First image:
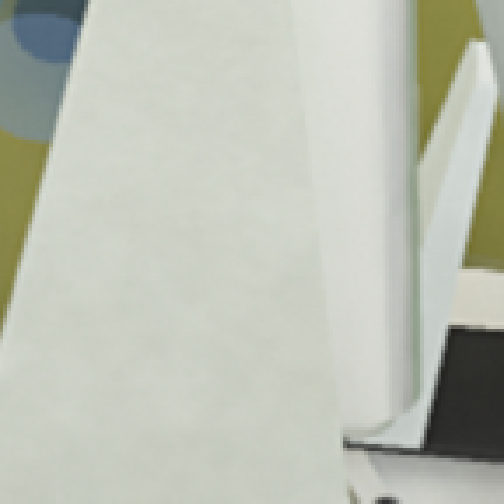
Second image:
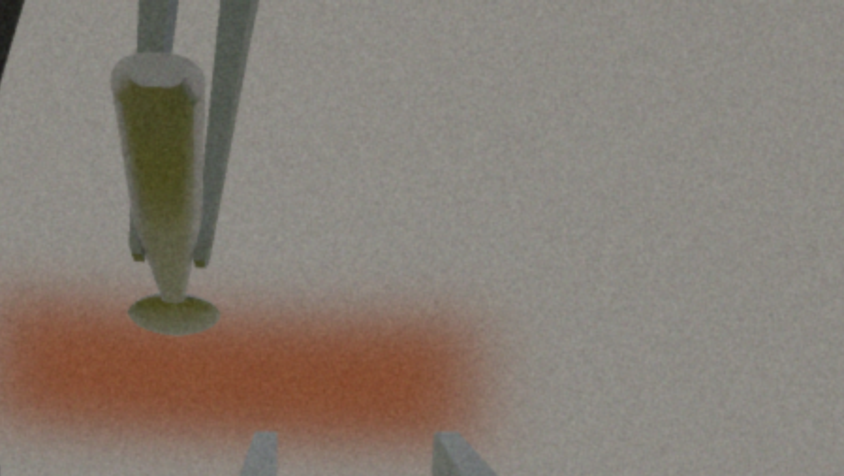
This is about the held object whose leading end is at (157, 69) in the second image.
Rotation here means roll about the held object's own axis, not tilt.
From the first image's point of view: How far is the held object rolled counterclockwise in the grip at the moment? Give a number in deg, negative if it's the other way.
-6

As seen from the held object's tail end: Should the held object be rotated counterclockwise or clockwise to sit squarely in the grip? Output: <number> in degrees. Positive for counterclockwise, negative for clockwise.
6

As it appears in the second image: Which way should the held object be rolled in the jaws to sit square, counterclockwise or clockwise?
clockwise
